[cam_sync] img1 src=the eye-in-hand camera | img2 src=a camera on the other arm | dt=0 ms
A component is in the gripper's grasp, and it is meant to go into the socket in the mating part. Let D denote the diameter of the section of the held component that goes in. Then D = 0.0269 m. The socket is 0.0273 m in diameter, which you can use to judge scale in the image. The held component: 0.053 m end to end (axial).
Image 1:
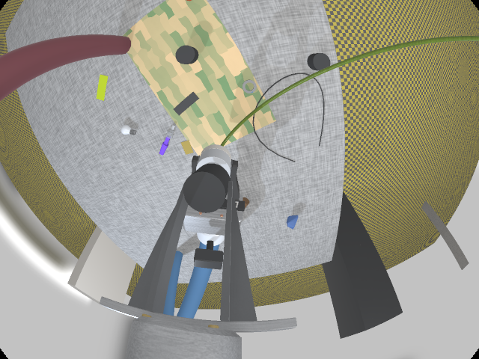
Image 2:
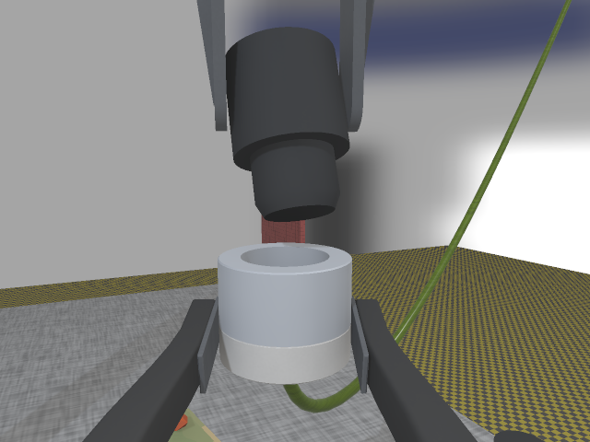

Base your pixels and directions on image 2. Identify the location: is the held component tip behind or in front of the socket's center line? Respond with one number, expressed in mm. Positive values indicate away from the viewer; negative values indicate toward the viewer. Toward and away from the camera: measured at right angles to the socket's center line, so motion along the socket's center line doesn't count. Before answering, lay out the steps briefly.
Image 2: tip at [299, 214], socket at [284, 255]
Image 1: tip at [215, 176], socket at [212, 171]
Let g be the gap along the axis, d the offset away from image 2's camera, and s the offset to the right in image 2
s ≈ 4.6 mm
In image 2 it looks 12.9 mm out along the axis: 0.97 g + 0.23 d = 12.9
In image 1 it looks 4.0 mm out along the axis: 0.58 g - 0.81 d - 0.09 s = 4.0
Solving: g = 12.5 mm, d = 3.5 mm
So: 3.5

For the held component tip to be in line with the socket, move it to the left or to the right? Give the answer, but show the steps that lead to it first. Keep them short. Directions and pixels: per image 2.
Tip at [299, 214], socket at [284, 255]
Gap along the axis ≈ 12.4 mm
Pushed straight in, it lands at [299, 253]
Its miss has a component of 14.6 px to the right
Scale that way ≈ 3.21 px/mm
Offset = 14.6 / 3.21 = 4.5 mm
So: Left

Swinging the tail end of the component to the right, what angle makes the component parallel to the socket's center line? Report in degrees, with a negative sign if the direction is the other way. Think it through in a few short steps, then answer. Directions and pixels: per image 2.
Tip at [299, 214]
50 mm back along its center line: [280, 68]
If it were straight, that would be at [299, 46]
The difference has a component of 19.7 px to the left
At about 3.18 px/mm, that's 19.7 / 3.18 = 6.2 mm
Its tail end leans asin(6.2 / 50) = 7° that way, so its tip points to the right
So: 7

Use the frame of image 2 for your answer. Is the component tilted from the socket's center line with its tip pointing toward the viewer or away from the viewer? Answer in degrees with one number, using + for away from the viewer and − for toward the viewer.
-20
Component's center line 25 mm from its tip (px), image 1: [210, 183]
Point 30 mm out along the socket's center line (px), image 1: [209, 188]
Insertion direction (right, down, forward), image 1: [0.00, -0.61, 0.80]
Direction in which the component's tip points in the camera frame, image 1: [0.07, -0.29, 0.95]
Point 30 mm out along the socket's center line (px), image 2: [284, 157]
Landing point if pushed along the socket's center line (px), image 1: [217, 169]
